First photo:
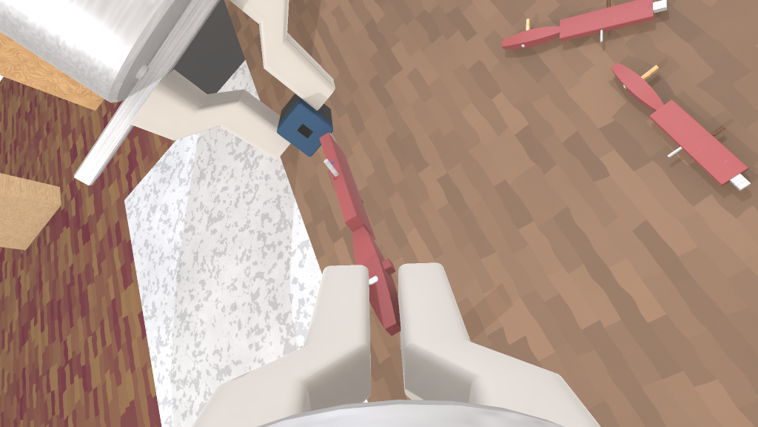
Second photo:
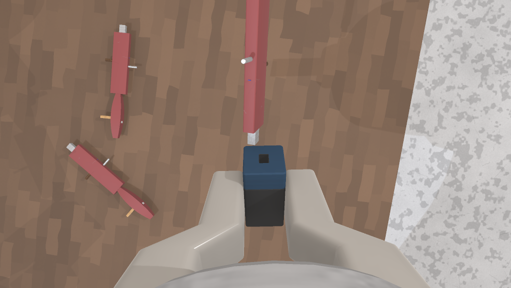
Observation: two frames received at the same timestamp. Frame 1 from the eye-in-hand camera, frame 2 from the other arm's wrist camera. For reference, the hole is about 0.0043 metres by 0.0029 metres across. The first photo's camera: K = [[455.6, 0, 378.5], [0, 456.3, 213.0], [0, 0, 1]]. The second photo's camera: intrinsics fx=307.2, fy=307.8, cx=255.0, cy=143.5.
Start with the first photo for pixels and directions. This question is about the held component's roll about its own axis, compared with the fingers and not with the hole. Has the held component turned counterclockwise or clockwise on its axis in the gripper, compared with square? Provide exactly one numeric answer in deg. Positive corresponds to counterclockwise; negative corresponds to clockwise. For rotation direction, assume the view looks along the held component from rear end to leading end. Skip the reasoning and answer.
27
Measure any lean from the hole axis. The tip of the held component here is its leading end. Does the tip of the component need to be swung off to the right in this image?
Yes.
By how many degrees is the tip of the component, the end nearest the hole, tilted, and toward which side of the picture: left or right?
8° to the left
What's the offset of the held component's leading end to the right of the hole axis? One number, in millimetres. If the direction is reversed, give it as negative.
8.1
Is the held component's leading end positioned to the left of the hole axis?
no
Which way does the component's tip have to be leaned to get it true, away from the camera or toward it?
Away
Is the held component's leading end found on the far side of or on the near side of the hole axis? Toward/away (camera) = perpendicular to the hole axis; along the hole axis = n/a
far side
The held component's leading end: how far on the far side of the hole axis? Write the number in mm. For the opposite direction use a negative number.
2.3
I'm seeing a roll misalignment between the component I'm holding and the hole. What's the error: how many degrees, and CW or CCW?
18° CW
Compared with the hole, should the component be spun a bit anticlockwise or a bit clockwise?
anticlockwise
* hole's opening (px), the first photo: [305, 131]
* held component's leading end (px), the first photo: [329, 138]
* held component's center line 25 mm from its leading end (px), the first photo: [344, 182]
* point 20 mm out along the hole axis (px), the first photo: [303, 153]
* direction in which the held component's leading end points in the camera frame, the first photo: [-0.25, -0.63, 0.73]
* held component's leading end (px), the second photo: [253, 142]
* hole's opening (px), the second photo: [263, 158]
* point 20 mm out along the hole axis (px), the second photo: [263, 101]
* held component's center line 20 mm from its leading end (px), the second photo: [255, 82]
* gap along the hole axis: 0.6 mm
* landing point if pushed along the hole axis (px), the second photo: [253, 144]
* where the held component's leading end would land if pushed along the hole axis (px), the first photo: [329, 138]
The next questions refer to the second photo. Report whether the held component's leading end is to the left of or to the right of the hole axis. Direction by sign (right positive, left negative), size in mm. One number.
-3.4
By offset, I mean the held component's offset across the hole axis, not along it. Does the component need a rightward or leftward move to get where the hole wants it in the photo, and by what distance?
Rightward, 3.4 mm
